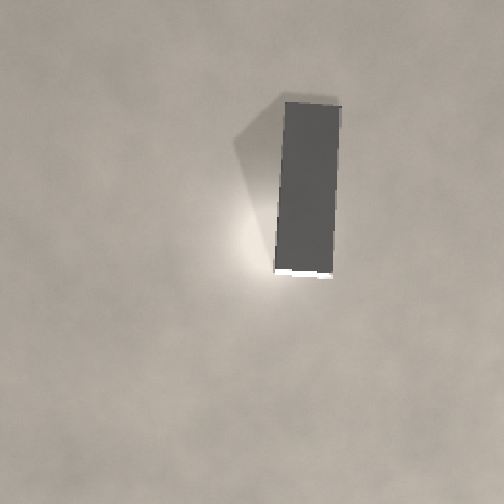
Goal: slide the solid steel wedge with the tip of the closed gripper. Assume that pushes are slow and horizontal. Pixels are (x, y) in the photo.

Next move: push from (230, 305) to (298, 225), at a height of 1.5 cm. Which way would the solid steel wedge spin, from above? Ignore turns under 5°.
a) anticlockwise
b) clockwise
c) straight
a
